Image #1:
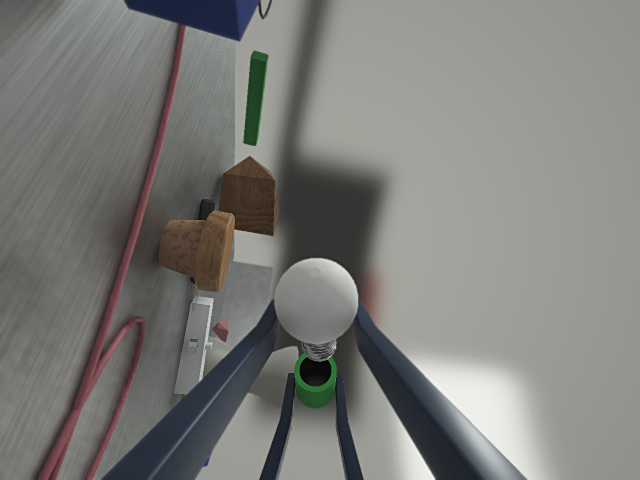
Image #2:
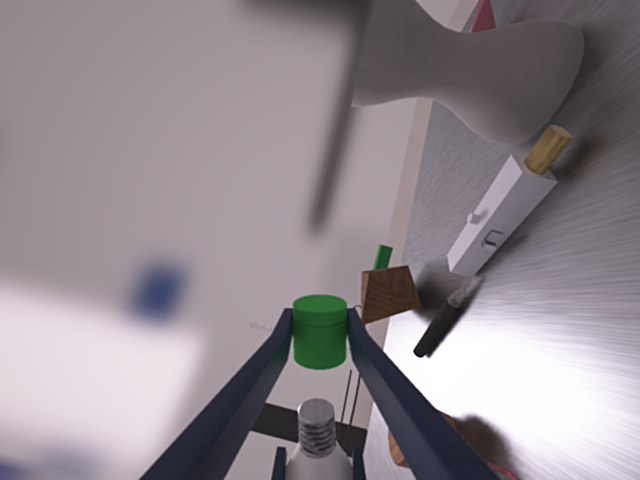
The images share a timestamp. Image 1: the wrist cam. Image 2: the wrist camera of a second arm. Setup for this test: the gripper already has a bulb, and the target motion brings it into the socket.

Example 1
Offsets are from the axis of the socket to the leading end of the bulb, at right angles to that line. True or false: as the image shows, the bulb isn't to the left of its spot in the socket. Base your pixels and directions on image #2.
False

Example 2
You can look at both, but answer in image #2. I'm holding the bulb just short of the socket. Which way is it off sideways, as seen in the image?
Left.

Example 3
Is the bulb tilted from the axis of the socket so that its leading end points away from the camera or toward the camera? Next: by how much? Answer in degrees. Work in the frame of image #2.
0°

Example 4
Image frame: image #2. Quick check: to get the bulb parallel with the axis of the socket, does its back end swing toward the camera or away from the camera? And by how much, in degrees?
0°

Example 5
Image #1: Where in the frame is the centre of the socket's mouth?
(315, 369)

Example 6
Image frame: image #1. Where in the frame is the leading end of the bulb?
(319, 345)

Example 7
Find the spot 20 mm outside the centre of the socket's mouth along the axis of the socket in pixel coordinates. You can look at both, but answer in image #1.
(315, 352)

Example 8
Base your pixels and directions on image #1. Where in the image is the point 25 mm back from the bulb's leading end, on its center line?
(317, 316)

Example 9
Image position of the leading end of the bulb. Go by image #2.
(316, 409)

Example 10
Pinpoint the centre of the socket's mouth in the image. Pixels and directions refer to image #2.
(319, 355)

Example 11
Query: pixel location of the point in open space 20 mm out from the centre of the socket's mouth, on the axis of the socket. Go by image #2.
(319, 397)

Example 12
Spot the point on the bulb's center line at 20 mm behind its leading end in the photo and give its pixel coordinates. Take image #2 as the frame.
(317, 449)

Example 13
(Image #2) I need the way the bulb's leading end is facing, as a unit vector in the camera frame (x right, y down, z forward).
[-0.04, -0.99, -0.13]

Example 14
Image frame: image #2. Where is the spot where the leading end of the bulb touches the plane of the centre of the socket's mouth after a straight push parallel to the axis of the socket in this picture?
(315, 354)

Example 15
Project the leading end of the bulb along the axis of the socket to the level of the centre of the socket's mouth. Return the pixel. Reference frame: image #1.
(318, 369)

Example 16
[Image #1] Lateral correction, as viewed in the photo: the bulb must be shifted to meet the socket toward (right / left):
Left

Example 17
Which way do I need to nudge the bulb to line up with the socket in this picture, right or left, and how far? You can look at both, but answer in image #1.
Left, 2 mm
